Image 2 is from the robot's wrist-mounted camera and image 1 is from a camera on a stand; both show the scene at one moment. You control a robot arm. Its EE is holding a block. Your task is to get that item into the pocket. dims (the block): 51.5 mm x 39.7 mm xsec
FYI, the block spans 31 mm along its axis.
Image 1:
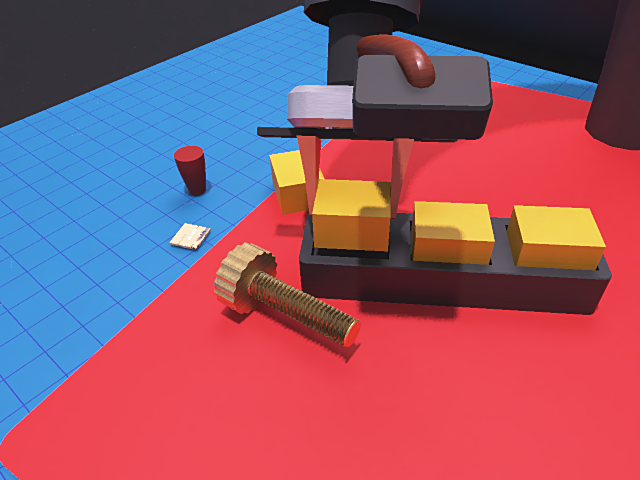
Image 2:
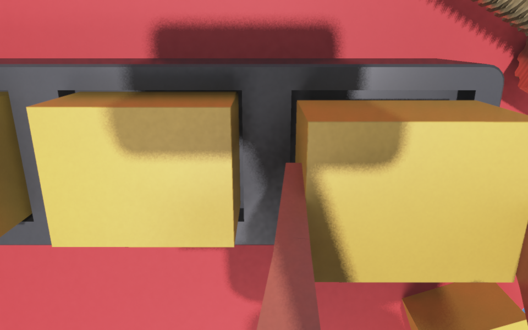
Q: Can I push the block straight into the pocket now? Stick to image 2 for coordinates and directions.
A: Yes. It's lined up and straight, so slide it straight in.
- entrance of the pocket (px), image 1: (351, 236)
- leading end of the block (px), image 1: (352, 230)
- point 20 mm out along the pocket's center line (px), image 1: (351, 215)
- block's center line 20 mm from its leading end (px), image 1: (352, 209)
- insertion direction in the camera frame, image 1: [0.03, 0.74, 0.67]
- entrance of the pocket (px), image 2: (377, 159)
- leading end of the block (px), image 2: (380, 166)
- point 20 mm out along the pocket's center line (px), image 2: (397, 181)
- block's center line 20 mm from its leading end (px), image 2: (402, 190)
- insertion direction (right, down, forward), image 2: [0.00, -0.31, 0.95]
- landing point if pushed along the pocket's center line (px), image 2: (375, 160)
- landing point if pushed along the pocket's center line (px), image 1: (352, 236)
